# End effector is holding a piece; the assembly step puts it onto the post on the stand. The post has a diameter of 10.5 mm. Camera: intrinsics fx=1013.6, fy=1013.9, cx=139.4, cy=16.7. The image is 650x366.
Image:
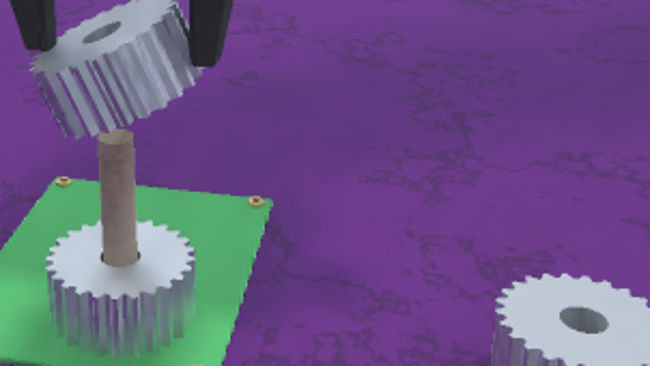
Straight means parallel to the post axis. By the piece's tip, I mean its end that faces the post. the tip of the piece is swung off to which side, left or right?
right
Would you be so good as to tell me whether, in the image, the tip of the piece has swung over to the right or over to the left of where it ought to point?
It has swung 23° over to the right.
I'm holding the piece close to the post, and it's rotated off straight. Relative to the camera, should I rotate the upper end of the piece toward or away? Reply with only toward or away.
toward
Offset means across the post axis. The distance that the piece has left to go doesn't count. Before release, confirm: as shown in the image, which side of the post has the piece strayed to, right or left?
Right
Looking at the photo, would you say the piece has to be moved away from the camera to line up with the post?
Yes
